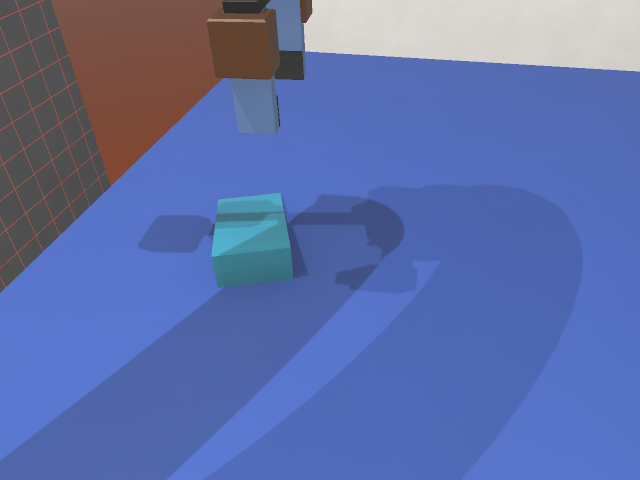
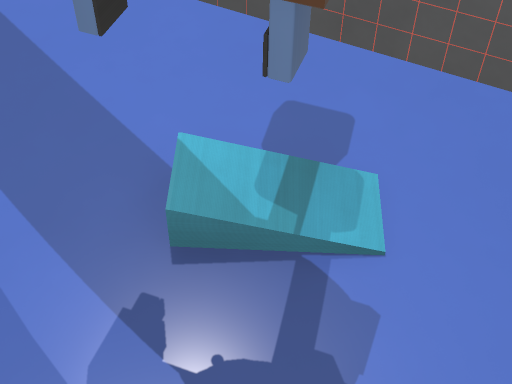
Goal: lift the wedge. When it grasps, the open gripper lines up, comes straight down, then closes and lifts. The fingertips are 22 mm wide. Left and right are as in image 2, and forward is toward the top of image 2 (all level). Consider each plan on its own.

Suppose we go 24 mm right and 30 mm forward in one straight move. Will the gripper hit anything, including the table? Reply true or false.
false

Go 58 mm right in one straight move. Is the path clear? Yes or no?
Yes

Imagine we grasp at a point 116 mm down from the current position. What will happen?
It slips out of the fingers as they lift.

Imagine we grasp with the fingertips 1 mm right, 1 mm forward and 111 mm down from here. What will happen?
It slips out of the fingers as they lift.

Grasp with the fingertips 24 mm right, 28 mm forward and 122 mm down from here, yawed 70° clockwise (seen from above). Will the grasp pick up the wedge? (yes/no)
yes

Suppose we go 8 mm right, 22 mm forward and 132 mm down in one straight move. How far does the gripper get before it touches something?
About 121 mm

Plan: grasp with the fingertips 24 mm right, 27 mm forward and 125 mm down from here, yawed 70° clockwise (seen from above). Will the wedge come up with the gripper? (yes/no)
yes

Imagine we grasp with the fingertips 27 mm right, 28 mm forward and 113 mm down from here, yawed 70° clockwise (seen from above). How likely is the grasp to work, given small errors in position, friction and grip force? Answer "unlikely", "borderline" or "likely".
borderline

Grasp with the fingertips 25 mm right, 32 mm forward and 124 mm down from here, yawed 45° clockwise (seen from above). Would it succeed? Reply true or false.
false

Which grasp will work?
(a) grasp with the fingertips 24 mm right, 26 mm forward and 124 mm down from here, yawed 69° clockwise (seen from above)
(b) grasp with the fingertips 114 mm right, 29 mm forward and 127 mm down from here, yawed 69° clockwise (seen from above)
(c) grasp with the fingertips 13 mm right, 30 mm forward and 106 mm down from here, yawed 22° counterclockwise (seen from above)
(a)

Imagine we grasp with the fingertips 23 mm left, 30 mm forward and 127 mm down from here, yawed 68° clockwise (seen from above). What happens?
It's held firmly, and lifts cleanly.

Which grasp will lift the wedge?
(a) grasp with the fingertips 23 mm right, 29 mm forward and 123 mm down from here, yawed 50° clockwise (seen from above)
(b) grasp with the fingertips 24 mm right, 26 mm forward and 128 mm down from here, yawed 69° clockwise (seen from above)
(b)

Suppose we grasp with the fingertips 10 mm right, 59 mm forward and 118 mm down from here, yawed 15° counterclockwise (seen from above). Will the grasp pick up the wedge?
No

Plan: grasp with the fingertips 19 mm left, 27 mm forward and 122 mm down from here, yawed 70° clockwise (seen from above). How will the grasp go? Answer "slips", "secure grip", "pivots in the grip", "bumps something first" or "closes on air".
secure grip

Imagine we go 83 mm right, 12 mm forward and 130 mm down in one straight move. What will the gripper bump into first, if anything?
The wedge
